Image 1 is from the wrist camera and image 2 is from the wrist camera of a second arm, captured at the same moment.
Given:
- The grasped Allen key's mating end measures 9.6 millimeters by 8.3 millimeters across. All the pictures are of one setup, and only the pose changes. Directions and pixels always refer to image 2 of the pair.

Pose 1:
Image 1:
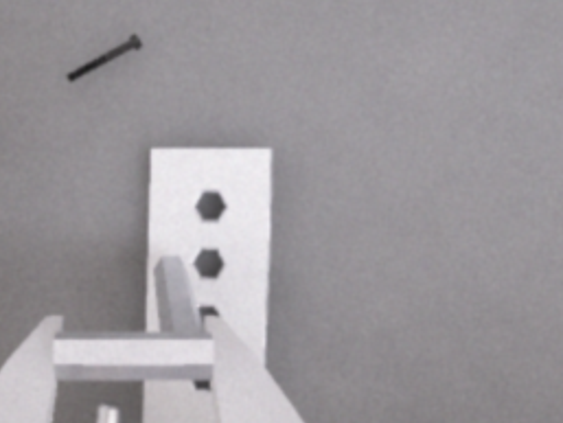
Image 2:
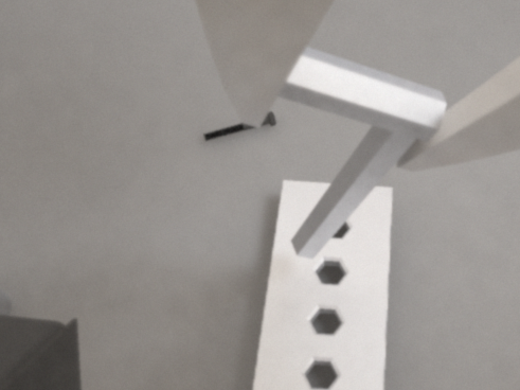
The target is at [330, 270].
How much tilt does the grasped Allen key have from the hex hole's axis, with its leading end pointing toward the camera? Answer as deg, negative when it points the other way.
-13

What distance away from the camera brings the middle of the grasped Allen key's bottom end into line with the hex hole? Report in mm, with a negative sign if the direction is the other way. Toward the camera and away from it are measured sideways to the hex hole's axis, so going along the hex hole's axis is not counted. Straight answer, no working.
0
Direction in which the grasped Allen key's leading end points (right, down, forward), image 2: [-0.36, 0.26, 0.90]

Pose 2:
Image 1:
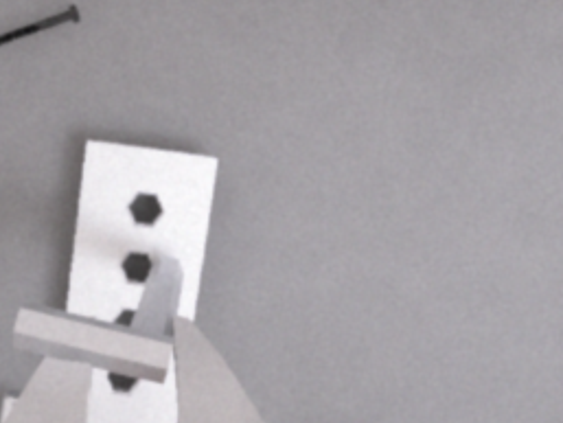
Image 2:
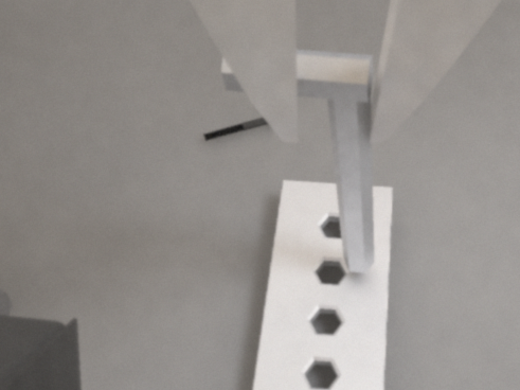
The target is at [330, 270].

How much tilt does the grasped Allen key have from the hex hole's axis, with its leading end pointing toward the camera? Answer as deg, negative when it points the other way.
0

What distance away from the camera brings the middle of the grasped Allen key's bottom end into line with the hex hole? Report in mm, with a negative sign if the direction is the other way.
-1
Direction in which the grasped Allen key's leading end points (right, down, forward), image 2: [0.03, 0.46, 0.89]

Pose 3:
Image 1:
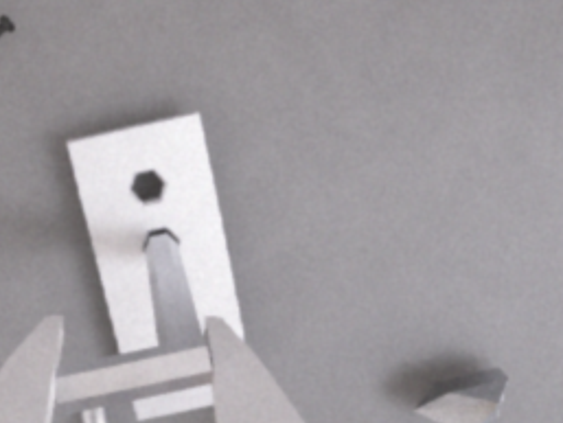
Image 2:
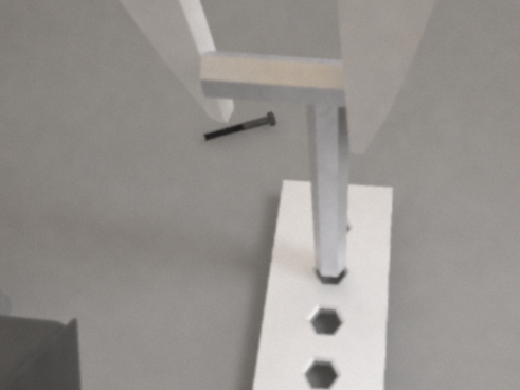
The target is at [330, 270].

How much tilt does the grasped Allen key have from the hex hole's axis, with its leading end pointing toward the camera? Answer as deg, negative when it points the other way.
0

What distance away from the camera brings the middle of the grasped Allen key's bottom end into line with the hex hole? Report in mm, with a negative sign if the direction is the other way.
0
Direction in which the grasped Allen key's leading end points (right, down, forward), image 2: [-0.04, 0.46, 0.89]

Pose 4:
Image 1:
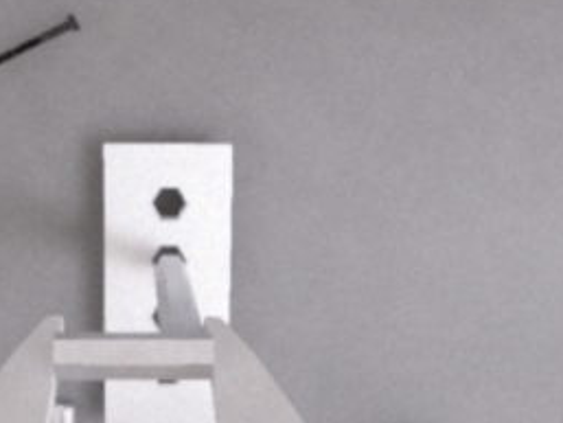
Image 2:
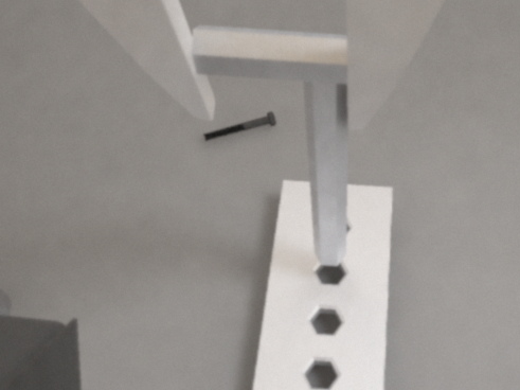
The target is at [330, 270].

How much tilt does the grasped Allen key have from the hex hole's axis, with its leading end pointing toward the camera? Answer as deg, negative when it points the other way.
0

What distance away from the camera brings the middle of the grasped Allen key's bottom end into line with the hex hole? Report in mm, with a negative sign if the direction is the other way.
0
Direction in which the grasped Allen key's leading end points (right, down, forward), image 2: [-0.03, 0.46, 0.89]
